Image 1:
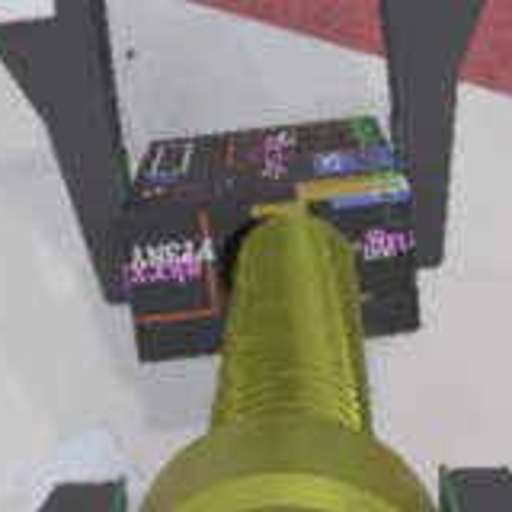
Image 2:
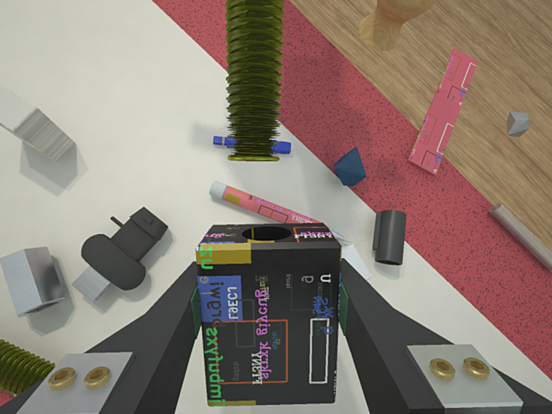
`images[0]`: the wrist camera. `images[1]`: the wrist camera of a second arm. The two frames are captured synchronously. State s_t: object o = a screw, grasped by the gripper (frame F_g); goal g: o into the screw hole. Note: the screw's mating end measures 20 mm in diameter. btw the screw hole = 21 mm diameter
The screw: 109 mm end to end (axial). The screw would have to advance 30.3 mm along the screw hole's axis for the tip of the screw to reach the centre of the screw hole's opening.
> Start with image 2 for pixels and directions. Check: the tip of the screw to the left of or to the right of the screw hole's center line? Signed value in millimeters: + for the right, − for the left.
-5
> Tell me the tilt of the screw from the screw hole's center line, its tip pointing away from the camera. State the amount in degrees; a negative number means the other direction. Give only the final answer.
-1
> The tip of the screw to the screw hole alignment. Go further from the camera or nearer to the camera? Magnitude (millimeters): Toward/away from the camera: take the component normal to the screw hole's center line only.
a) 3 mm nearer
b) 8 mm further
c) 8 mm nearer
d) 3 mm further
b
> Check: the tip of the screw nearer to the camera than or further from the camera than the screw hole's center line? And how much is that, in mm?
nearer, 8 mm
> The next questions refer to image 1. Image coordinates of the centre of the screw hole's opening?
(273, 267)
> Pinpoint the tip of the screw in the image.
(295, 268)
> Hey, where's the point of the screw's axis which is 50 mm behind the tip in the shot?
(292, 385)
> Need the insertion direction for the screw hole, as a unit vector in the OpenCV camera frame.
[-0.01, -0.24, 0.97]
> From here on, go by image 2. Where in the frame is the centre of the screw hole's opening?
(266, 233)
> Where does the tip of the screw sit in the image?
(253, 160)
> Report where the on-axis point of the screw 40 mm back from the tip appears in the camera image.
(254, 40)
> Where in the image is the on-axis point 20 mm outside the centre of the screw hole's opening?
(265, 185)
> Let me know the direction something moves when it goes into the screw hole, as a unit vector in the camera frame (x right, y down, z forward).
[0.01, 0.97, 0.22]
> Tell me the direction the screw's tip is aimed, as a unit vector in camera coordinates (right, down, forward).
[-0.02, 0.98, 0.20]
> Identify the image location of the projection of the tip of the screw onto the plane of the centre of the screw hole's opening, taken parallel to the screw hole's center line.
(255, 239)
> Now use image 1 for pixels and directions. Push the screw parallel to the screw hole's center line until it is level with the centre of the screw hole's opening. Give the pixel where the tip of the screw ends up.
(291, 223)
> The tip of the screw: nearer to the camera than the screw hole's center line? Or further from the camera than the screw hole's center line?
nearer
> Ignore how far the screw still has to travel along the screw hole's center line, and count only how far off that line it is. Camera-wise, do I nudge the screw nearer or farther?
farther
